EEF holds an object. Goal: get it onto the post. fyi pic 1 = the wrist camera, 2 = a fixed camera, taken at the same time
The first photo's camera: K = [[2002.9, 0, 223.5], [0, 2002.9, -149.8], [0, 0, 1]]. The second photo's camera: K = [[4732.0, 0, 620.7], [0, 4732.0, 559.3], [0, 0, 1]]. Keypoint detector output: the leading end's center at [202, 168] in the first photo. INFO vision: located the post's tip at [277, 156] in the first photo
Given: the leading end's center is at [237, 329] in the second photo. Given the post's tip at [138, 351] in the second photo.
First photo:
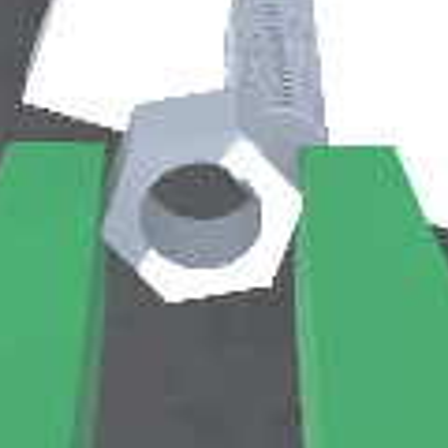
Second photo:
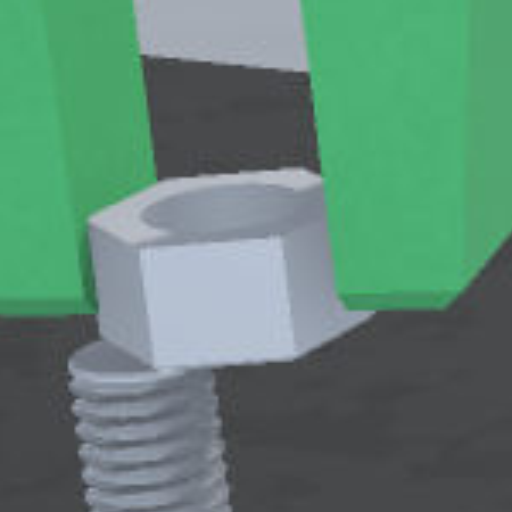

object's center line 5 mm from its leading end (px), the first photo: [202, 203]
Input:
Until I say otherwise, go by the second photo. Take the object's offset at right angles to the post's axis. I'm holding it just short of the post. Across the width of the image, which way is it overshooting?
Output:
To the right.
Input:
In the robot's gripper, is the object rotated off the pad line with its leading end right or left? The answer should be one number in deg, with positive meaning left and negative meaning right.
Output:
0
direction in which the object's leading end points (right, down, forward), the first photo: [0.00, -0.36, 0.93]
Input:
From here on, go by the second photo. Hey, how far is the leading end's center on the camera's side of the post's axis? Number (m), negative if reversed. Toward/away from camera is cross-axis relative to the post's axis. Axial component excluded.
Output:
0.001
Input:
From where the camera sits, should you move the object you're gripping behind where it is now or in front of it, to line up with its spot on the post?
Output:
Behind
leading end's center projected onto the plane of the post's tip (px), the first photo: [202, 161]
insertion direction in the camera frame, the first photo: [0.00, -0.36, 0.93]
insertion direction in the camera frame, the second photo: [0.09, 0.93, 0.35]
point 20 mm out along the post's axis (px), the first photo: [286, 310]
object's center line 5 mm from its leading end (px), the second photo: [226, 240]
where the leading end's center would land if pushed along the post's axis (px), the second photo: [240, 347]
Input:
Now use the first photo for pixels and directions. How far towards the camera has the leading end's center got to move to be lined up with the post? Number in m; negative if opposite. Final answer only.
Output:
0.000
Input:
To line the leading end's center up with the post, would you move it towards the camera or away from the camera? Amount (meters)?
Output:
0.000 m
